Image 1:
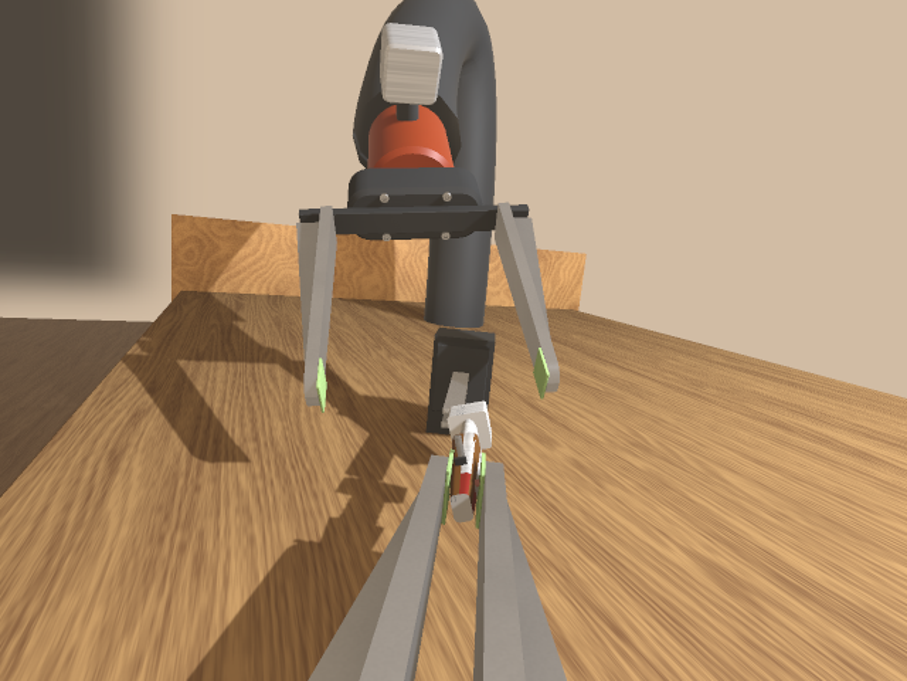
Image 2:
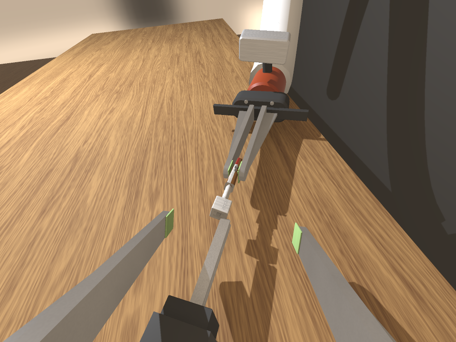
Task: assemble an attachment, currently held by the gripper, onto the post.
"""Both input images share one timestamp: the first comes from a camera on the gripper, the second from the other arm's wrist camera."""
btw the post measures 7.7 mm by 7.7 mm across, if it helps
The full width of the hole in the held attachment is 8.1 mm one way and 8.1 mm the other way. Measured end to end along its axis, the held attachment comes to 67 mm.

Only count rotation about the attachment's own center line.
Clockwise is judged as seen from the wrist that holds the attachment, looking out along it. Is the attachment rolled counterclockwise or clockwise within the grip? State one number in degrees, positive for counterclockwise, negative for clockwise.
17

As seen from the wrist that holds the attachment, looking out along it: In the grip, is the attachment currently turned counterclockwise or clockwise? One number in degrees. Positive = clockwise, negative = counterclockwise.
-17

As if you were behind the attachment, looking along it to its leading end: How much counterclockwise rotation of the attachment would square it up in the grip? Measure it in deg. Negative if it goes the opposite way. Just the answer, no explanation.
-17

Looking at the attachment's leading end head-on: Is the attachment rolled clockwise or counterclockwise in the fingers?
clockwise

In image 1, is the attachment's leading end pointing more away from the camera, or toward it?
away
